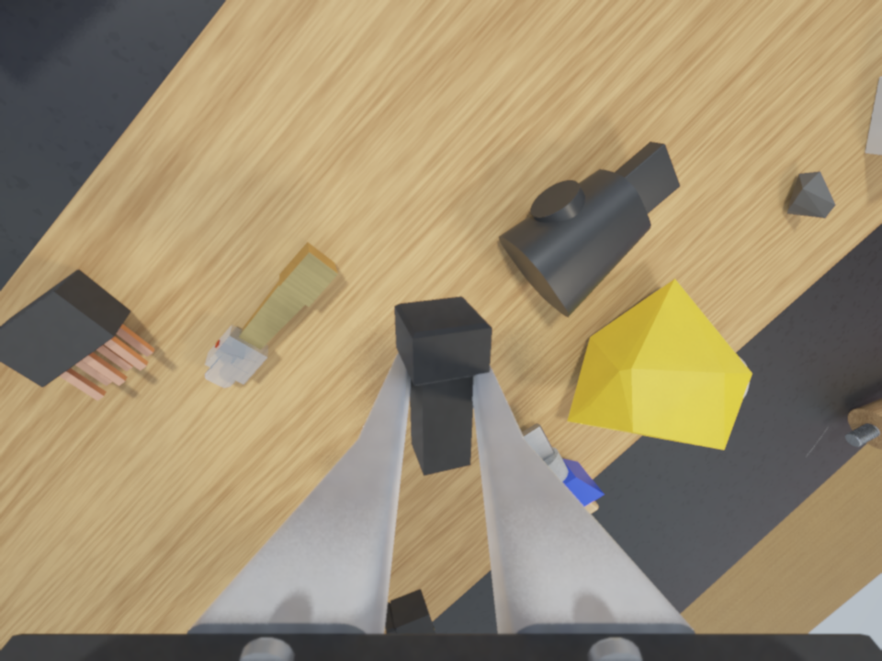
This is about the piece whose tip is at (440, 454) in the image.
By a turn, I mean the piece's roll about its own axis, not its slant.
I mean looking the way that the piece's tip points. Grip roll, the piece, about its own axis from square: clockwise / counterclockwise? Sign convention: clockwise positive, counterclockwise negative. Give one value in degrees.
-17.6
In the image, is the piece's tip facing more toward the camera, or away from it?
Away
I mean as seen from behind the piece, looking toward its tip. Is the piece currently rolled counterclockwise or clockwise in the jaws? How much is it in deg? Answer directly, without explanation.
17.6° counterclockwise
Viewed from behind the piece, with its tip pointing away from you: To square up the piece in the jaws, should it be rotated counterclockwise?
No
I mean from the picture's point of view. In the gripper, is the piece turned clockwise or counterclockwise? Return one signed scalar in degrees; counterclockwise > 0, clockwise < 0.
17.6
